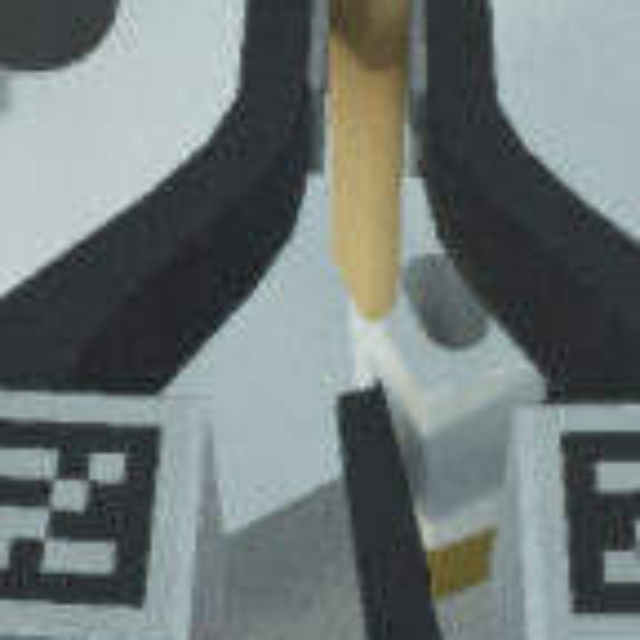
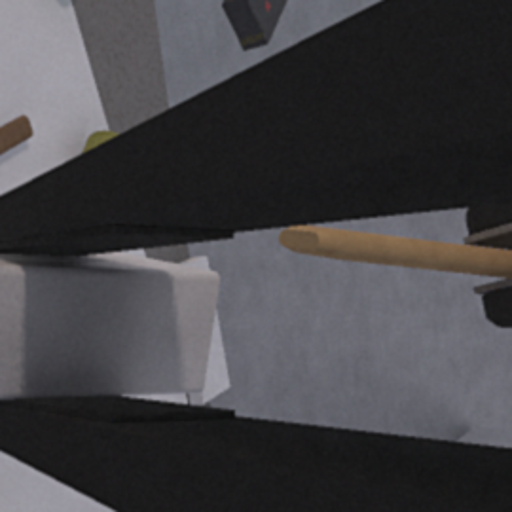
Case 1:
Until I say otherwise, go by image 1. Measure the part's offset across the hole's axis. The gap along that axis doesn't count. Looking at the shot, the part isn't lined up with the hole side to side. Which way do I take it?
Right
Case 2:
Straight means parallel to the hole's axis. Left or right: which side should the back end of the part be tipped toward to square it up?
Left
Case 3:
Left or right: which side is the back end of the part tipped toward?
Right
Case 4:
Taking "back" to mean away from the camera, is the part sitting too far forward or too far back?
too far forward
